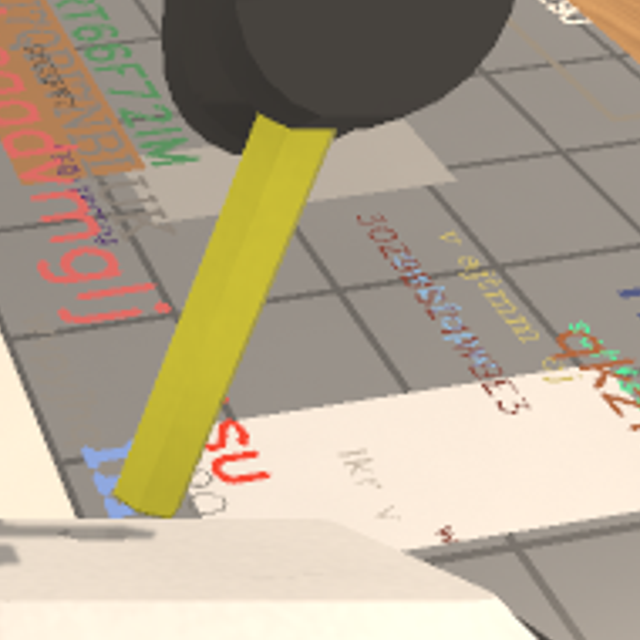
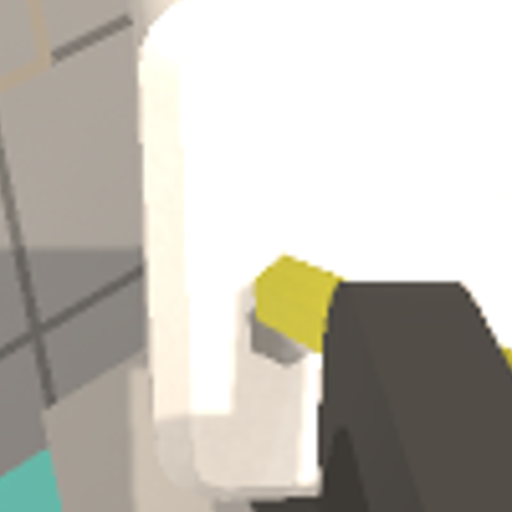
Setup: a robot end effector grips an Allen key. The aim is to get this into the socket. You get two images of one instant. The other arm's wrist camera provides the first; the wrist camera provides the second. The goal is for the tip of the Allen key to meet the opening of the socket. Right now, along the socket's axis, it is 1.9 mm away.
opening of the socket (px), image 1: (94,534)
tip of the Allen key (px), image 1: (145,504)
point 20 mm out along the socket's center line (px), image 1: (111,210)
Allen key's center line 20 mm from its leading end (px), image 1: (269,192)
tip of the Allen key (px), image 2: (286,292)
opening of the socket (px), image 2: (287,328)
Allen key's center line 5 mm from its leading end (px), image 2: (319,308)
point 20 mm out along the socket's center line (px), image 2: (332,510)
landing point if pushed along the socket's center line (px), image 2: (283,278)
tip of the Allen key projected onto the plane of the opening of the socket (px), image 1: (143,533)
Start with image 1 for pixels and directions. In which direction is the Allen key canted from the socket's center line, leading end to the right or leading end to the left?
left
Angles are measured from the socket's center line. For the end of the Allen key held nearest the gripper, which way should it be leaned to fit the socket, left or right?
left
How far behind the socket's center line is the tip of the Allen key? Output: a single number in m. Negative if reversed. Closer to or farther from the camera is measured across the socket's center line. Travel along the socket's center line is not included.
0.001
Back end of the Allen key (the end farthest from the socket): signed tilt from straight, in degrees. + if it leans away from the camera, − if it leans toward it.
-11°
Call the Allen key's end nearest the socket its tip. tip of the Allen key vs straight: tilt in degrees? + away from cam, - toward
+11°
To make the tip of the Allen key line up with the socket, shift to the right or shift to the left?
left
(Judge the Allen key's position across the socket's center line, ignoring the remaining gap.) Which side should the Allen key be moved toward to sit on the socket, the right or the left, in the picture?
left
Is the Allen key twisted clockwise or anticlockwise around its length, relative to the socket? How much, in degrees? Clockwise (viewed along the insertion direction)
anticlockwise, 3°
